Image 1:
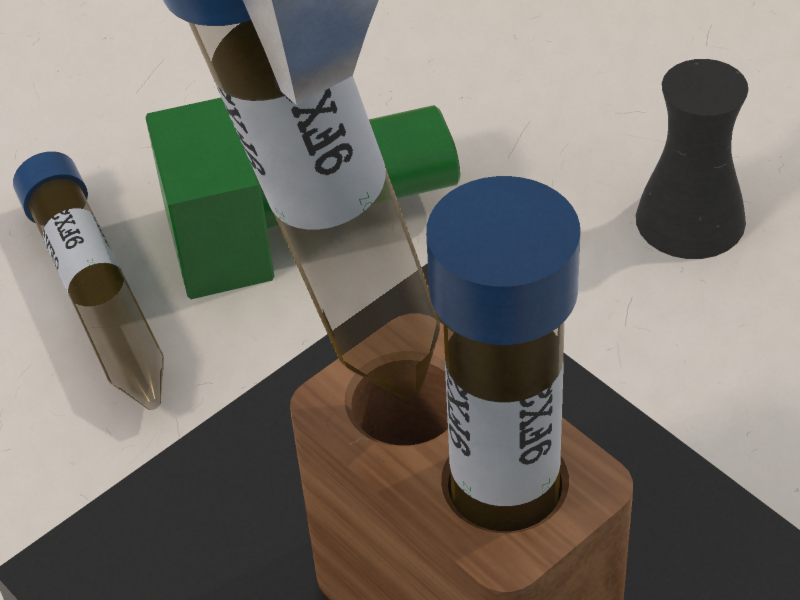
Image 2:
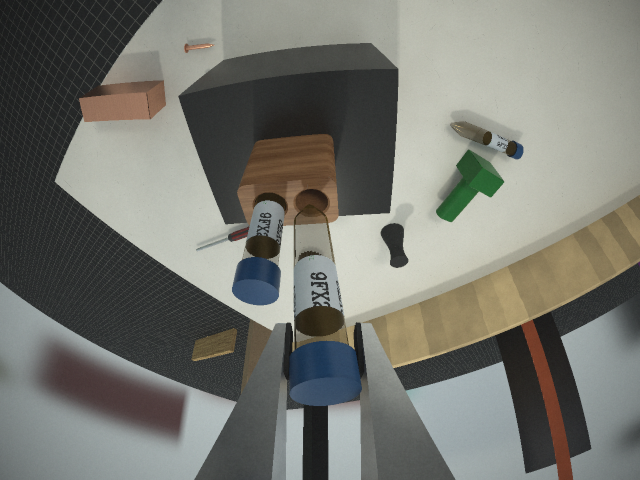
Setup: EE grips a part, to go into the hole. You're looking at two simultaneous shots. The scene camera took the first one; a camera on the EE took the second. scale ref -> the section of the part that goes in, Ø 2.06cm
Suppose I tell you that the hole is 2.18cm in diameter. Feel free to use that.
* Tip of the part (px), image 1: x=409, y=388
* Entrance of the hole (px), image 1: x=405, y=397
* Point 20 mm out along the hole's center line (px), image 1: x=400, y=332
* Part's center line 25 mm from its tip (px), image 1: x=378, y=311
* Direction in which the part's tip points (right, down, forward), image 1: [0.23, 0.61, 0.76]
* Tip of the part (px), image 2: x=309, y=207
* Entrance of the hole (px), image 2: x=311, y=203
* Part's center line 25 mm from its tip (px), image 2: x=311, y=229
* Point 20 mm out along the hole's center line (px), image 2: x=311, y=224
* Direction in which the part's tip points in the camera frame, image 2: [-0.07, -0.59, 0.80]
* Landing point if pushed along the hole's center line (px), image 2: x=309, y=203
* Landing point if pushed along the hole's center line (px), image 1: x=410, y=401

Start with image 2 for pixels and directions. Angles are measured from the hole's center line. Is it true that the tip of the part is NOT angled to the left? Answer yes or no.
no

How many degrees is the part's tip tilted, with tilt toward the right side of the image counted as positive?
-4°

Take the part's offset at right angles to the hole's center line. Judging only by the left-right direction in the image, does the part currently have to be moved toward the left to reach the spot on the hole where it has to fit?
No

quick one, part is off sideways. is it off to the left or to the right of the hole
to the left

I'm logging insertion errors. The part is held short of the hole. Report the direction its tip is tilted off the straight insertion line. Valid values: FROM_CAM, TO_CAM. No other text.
FROM_CAM

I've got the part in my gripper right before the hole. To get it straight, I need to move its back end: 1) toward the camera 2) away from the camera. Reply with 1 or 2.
2

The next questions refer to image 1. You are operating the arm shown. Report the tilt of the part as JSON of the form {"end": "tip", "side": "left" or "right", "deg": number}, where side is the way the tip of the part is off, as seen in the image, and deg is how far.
{"end": "tip", "side": "right", "deg": 11}

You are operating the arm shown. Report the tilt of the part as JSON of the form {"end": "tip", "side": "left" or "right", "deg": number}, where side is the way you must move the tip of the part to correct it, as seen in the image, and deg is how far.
{"end": "tip", "side": "left", "deg": 11}
